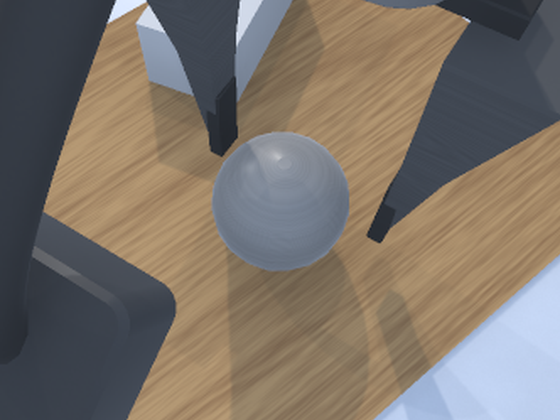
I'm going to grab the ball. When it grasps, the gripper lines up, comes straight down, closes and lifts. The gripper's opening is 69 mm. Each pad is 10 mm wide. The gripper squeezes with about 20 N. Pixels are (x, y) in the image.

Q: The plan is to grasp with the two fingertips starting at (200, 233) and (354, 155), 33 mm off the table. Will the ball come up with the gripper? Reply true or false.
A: true
